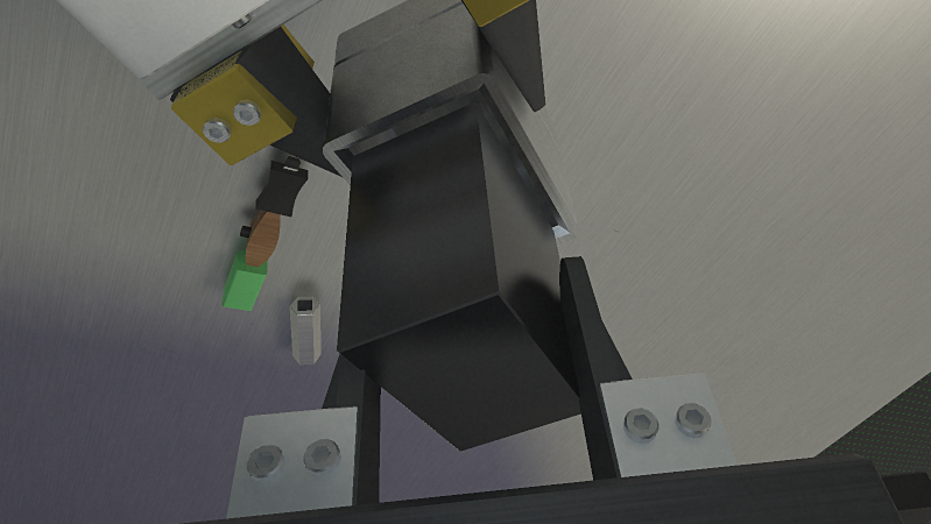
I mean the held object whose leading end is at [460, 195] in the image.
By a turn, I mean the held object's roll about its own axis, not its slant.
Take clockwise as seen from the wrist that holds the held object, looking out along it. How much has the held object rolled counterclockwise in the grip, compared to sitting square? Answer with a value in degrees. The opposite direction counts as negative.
+24
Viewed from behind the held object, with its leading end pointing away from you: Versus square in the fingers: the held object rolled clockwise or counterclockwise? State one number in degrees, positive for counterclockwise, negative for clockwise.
+24
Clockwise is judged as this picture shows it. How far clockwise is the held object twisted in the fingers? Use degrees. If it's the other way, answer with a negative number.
-24
